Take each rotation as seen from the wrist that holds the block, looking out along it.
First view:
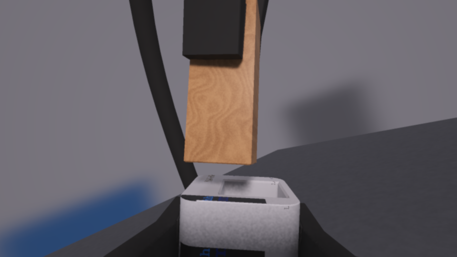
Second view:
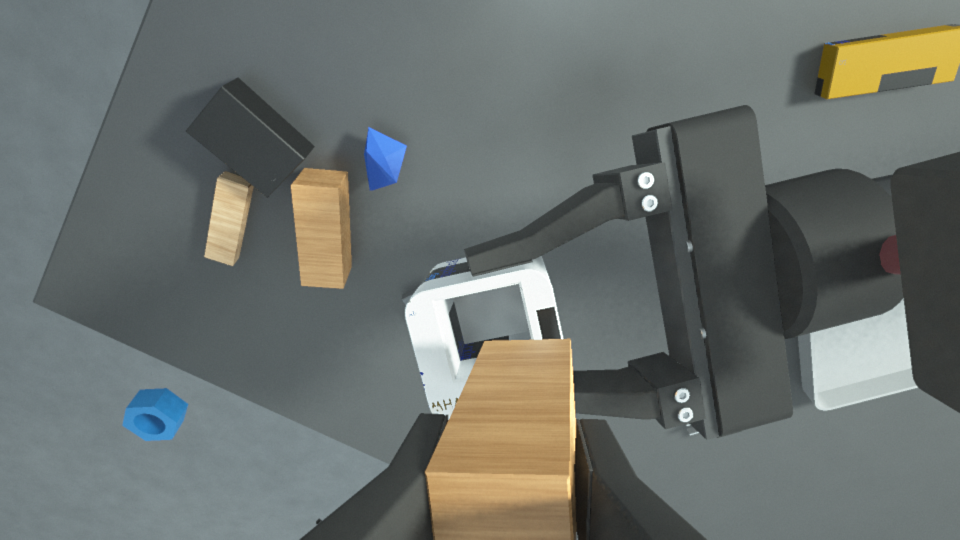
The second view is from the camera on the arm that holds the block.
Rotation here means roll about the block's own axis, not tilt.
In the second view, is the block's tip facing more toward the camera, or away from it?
away
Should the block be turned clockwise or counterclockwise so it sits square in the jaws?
clockwise
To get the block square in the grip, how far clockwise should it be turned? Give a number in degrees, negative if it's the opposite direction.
5.4
